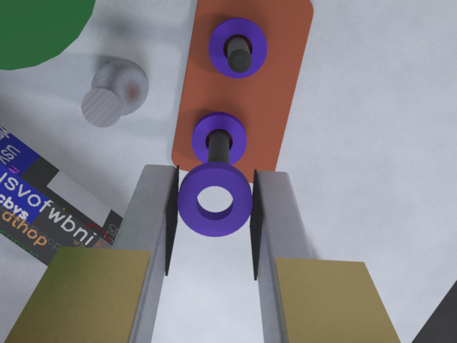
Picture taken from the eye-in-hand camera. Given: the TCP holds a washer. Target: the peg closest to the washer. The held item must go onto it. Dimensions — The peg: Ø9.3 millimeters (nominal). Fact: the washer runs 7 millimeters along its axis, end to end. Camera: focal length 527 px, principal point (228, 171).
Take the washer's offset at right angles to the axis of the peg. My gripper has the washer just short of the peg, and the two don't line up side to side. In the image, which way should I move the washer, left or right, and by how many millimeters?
Right, 0.7 mm
